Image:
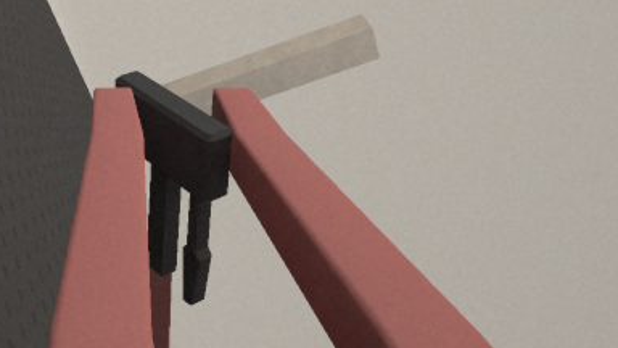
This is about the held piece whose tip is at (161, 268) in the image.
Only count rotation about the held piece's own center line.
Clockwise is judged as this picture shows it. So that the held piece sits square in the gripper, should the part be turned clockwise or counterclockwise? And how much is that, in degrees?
Clockwise, 31 degrees
